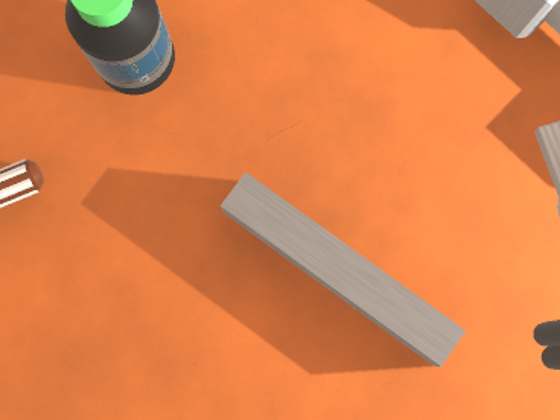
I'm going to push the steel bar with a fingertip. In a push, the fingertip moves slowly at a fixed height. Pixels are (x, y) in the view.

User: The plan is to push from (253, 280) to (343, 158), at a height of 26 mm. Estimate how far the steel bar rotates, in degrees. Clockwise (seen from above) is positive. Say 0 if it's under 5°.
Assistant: 45
